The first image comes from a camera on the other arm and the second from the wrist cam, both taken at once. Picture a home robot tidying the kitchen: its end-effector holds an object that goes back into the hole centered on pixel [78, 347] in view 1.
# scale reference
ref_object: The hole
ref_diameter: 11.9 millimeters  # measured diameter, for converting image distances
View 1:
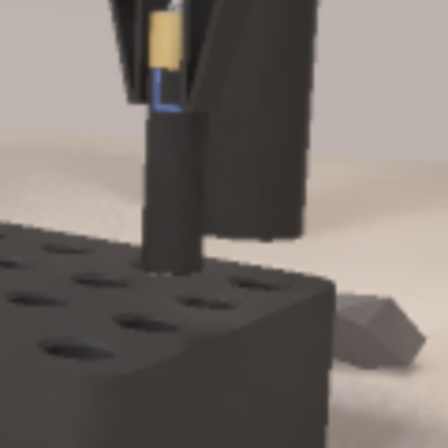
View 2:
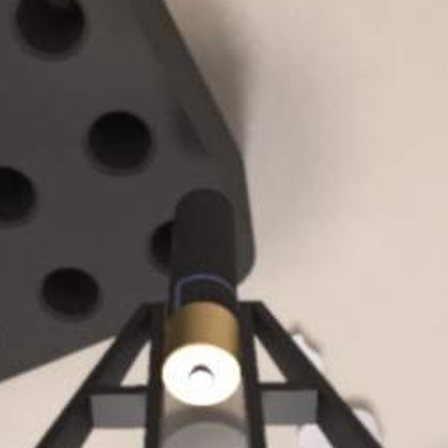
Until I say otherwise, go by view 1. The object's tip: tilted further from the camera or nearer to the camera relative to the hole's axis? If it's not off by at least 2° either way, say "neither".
neither

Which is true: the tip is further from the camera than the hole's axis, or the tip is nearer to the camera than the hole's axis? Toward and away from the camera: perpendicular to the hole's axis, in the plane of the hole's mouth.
further

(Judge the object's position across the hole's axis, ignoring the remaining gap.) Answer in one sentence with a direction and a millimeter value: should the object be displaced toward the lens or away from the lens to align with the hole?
It should be displaced 5.0 mm toward the lens.

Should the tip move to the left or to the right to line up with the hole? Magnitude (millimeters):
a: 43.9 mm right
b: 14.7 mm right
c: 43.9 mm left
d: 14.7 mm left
d

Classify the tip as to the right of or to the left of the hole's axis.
right
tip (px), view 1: (171, 271)
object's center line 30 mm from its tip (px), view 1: (178, 95)
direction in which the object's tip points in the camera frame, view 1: [-0.04, 1.00, 0.02]
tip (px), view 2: (204, 213)
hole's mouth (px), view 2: (180, 247)
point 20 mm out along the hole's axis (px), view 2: (179, 306)
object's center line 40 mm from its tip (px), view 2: (201, 356)
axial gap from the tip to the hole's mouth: 13.1 mm
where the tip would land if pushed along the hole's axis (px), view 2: (203, 179)
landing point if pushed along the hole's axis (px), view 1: (166, 347)

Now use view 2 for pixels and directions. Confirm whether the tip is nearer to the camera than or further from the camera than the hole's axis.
nearer

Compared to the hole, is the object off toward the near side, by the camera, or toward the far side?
Toward the near side, 14.9 mm.

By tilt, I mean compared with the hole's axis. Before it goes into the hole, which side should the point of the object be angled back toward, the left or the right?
It should be angled back toward the left.

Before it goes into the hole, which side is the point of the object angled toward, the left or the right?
It's angled toward the right.
